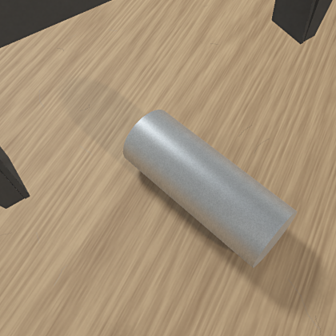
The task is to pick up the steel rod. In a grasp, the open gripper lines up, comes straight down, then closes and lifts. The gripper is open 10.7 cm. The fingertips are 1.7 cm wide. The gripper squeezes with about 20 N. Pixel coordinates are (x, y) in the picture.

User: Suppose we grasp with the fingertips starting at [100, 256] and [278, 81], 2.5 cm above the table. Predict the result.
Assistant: It slips out of the fingers as they lift.
